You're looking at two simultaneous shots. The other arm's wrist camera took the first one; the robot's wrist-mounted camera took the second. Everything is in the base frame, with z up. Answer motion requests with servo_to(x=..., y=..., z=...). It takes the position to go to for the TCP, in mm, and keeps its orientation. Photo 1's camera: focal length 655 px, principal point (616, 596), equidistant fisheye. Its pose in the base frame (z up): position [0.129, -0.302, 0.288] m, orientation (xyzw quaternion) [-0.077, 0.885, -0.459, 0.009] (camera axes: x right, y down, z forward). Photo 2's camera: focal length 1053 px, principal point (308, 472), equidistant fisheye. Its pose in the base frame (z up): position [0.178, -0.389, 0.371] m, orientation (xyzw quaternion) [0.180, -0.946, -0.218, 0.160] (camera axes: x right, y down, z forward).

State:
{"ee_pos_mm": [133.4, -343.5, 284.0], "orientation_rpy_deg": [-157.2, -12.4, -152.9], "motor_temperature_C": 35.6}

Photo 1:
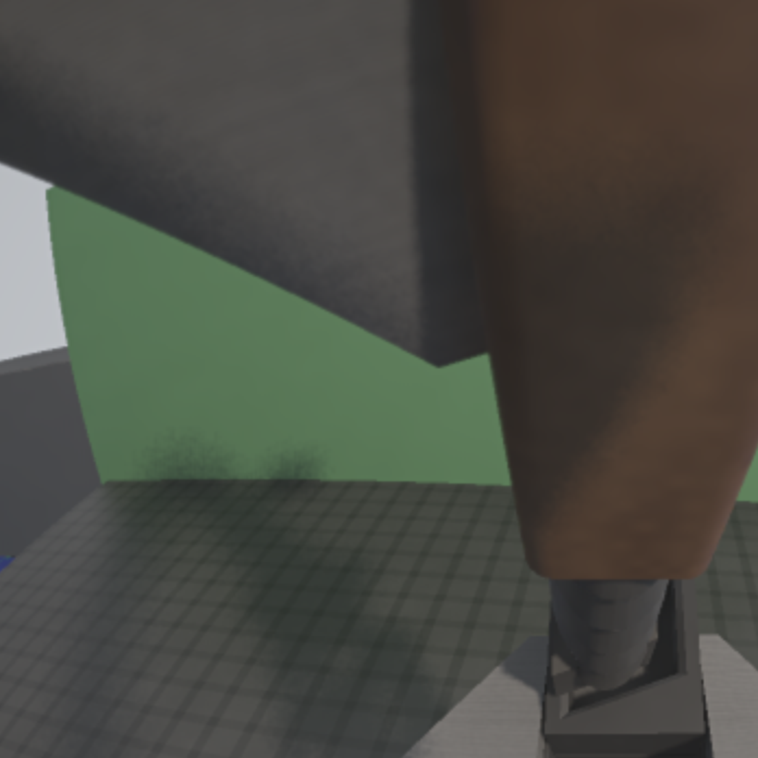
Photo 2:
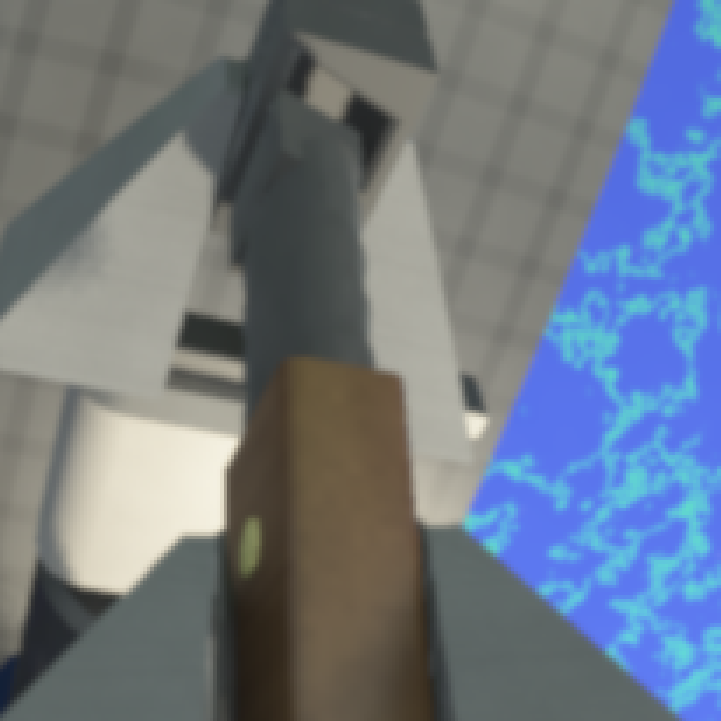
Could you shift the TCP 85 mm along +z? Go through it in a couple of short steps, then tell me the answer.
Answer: Now at [133.4, -343.5, 284.0]
Move by [0.0, 0.0, 85.0]
x: 133.4 + 0.0 = 133.4
y: -343.5 + 0.0 = -343.5
z: 284.0 + 85.0 = 369.0
Answer: servo_to(x=133.4, y=-343.5, z=369.0)
